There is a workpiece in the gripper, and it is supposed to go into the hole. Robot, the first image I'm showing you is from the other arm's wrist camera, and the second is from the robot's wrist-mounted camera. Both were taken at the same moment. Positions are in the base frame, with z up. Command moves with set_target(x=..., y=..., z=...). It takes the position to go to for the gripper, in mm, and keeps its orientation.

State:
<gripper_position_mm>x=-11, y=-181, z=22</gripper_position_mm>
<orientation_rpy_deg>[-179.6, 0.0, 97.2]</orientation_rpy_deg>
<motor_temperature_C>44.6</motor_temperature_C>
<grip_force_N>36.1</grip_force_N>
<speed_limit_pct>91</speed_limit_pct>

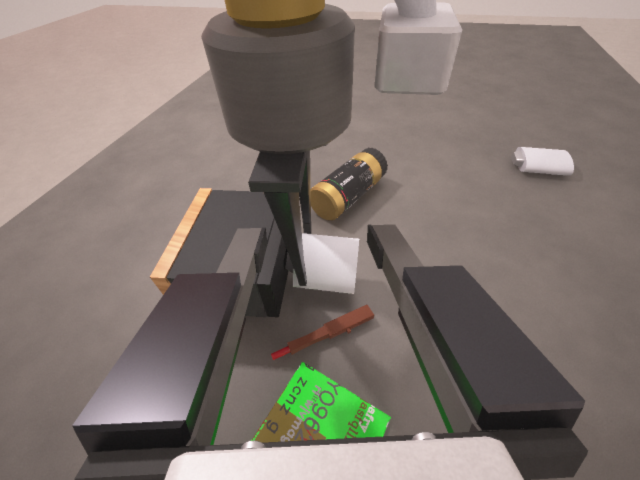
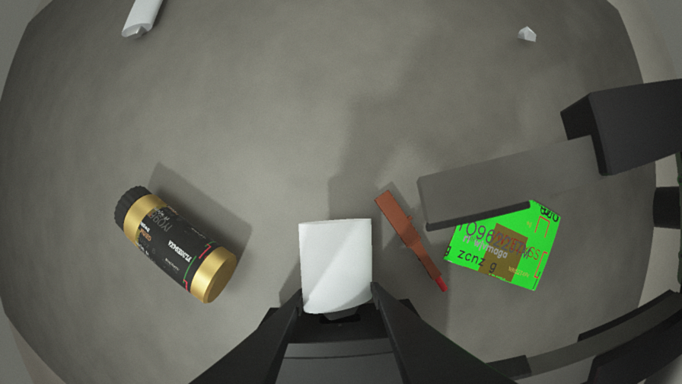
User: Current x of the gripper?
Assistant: -11
